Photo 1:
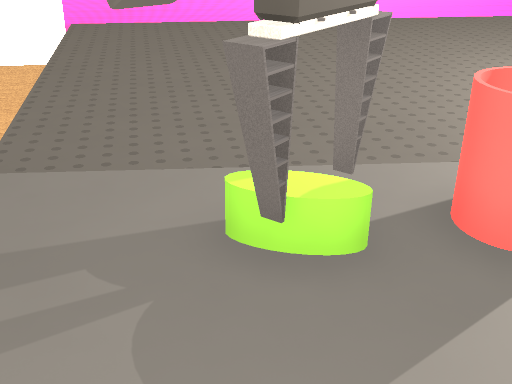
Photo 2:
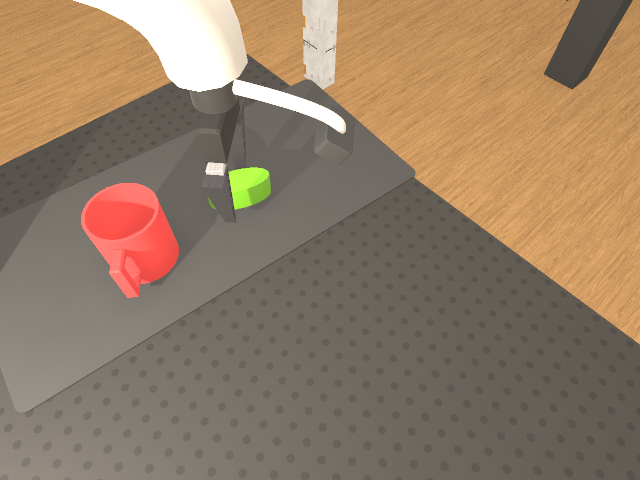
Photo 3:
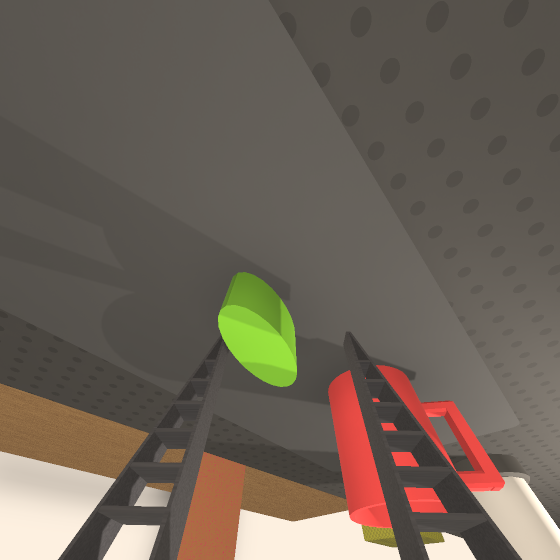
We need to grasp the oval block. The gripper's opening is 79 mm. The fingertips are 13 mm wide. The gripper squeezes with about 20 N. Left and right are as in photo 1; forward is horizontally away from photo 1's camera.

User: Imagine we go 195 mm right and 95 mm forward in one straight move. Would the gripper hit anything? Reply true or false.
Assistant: true
